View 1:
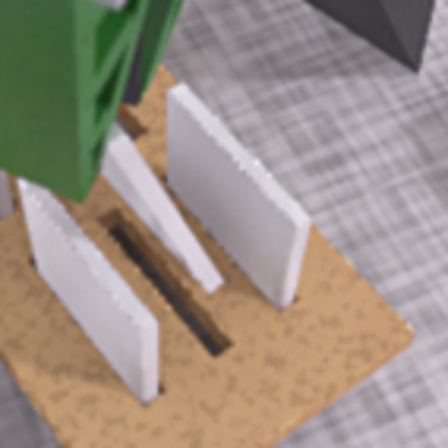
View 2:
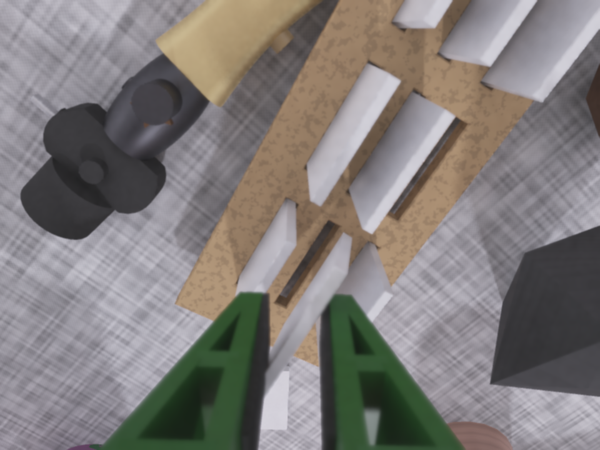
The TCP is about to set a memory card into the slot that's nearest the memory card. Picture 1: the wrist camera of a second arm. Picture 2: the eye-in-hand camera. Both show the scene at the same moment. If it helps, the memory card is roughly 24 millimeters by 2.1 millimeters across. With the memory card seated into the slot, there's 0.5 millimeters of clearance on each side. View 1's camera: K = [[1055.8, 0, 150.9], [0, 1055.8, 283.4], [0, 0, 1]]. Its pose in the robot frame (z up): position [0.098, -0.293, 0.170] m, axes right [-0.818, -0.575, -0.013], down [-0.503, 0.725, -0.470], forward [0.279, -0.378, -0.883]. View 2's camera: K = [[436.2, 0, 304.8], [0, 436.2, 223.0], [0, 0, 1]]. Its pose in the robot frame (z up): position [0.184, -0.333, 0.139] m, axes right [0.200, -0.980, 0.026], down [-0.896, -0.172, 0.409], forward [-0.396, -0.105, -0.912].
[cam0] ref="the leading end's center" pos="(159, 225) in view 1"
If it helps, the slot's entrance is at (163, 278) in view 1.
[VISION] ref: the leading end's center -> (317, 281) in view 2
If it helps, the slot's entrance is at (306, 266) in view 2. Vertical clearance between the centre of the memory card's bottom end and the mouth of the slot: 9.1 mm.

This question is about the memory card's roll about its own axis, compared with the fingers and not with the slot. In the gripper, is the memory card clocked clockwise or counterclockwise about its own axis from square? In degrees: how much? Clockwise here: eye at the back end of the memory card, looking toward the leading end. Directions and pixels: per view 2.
Clockwise, 30 degrees
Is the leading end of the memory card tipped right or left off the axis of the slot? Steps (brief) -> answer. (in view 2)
Leading end at (317, 281)
30 mm back along its center line: (297, 333)
If it were straight, that would be at (327, 386)
The difference has a component of 26.0 px left
At about 6.72 px/mm, that's 26.0 / 6.72 = 3.9 mm
Its back end leans asin(3.9 / 30) = 7° that way, so its leading end points right
So: Right
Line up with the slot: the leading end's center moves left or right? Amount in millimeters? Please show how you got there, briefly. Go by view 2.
Leading end at (317, 281), slot at (306, 266)
Gap along the axis ≈ 9.1 mm
Pushed straight in, it lands at (315, 260)
Its miss has a component of 9.7 px right
Scale that way ≈ 4.28 px/mm
Offset = 9.7 / 4.28 = 2.3 mm
So: Left, 2.3 mm
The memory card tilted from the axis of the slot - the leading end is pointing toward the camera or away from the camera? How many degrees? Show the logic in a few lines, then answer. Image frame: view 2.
Leading end at (317, 281)
30 mm back along its center line: (297, 333)
If it were straight, that would be at (327, 386)
The difference has a component of 47.2 px toward the camera
At about 5.26 px/mm, that's 47.2 / 5.26 = 9.0 mm
Its back end leans asin(9.0 / 30) = 17° that way, so its leading end points away from the camera
So: Away, 17 degrees
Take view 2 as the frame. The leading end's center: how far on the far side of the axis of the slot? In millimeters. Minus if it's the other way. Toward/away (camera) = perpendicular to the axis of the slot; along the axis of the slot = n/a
-1.2
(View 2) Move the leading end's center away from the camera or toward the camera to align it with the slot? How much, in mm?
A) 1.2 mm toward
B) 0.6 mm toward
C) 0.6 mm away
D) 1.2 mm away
D
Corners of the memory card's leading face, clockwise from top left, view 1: (102, 174), (114, 163), (223, 282), (210, 294)
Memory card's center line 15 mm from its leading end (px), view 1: (115, 161)
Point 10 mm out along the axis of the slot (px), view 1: (163, 239)
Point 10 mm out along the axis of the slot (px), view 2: (307, 289)
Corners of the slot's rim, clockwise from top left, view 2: (328, 220), (340, 226), (286, 307), (274, 302)
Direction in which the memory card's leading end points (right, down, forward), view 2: [0.13, -0.12, 0.98]
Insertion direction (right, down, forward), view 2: [-0.03, -0.41, 0.91]
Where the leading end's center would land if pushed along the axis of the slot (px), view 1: (160, 261)
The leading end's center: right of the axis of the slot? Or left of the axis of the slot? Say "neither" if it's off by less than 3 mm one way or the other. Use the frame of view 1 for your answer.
neither
